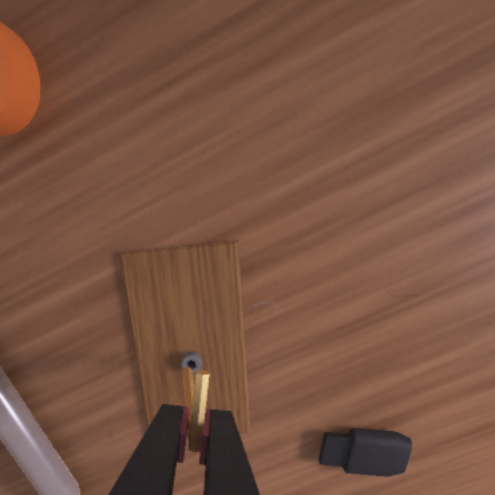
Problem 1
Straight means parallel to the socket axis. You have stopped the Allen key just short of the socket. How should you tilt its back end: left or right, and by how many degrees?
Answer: Left, 5°

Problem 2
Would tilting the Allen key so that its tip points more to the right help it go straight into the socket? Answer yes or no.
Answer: yes

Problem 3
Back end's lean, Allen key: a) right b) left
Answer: a

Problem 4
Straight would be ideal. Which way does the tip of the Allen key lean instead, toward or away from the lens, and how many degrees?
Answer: Away from the lens, 2°

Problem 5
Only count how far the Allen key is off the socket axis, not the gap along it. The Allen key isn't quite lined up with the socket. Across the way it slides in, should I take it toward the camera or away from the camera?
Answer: away

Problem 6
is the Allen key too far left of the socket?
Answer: yes

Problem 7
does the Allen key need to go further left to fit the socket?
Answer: no

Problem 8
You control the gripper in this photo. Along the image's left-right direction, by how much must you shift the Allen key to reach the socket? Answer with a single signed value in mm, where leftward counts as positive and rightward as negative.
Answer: -0.9 mm
